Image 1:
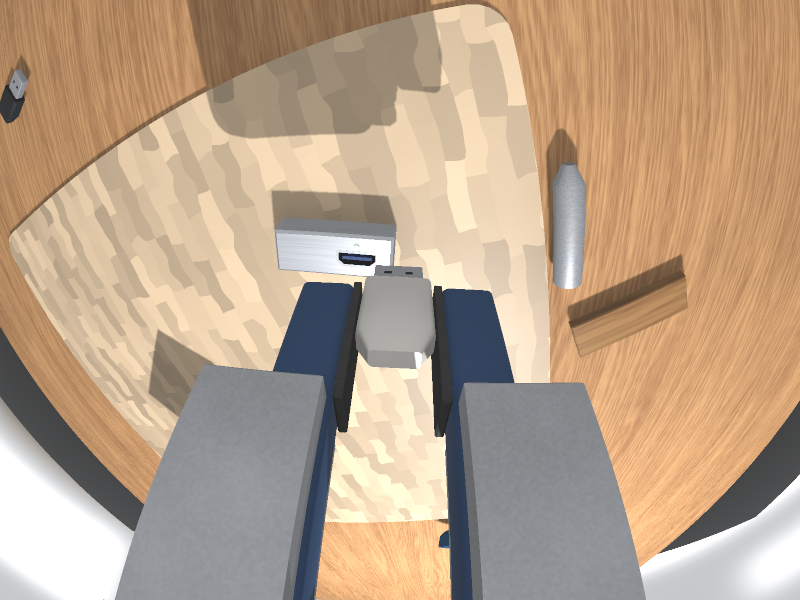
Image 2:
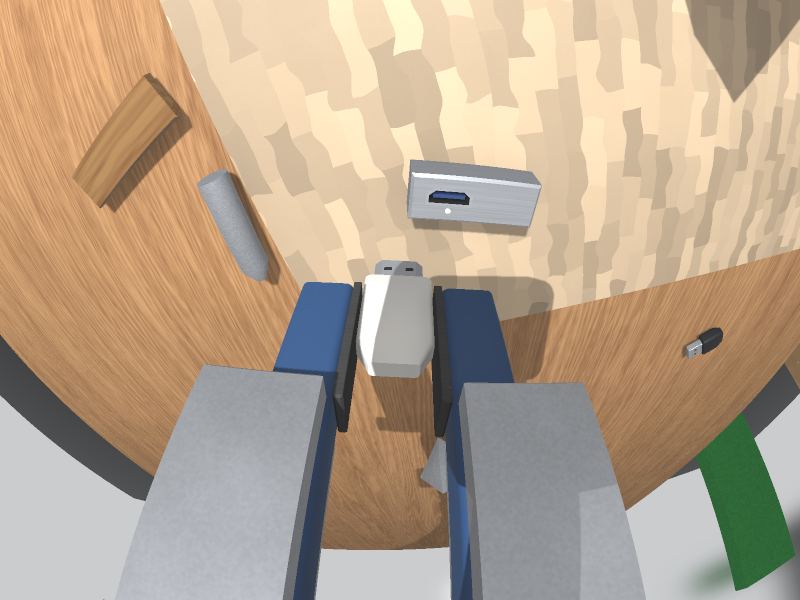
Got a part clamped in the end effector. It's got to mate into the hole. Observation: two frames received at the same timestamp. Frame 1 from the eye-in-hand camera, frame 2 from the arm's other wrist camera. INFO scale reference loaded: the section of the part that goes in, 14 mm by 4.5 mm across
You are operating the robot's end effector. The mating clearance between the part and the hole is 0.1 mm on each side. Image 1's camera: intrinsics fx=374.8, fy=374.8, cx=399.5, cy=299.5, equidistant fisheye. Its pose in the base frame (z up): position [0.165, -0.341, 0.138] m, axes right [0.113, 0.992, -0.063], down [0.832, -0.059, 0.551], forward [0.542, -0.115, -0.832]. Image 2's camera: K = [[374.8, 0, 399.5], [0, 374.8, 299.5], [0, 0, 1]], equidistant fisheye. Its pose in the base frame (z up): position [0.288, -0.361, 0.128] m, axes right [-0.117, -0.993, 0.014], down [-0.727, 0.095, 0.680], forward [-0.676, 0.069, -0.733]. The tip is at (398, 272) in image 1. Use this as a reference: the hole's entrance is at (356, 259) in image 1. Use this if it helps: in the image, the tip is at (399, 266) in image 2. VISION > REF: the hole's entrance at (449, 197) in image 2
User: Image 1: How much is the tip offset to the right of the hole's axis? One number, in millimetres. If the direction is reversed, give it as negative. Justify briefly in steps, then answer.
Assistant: Tip at (398, 272), hole at (356, 259)
Gap along the axis ≈ 26.0 mm
Pushed straight in, it lands at (403, 237)
Its miss has a component of 39.7 px to the right
Scale that way ≈ 2.7 px/mm
Offset = 39.7 / 2.7 = 14.7 mm
So: 14.7

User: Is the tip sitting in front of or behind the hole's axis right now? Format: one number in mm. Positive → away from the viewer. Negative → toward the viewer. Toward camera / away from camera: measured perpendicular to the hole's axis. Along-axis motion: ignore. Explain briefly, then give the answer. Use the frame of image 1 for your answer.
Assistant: Image 1: tip at (398, 272), hole at (356, 259)
Image 2: tip at (399, 266), hole at (449, 197)
Let g be the gap along the axis, d the offset away from image 1's camera, and s the offset to the right in image 1
s ≈ 14.7 mm
In image 1 it looks -0.6 mm out along the axis: 0.49 g + 0.87 d - 0.09 s = -0.6
In image 2 it looks 15.8 mm out along the axis: 0.47 g - 0.75 d - 0.46 s = 15.8
Solving: g = 26.0 mm, d = -13.8 mm
So: -13.8
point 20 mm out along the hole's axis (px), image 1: (347, 286)
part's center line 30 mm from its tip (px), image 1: (395, 335)
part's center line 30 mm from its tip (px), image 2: (395, 342)
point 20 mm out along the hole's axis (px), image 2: (457, 228)
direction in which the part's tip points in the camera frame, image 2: [0.03, -0.67, 0.74]
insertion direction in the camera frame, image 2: [-0.01, -0.68, 0.73]
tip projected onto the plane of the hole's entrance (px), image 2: (398, 221)
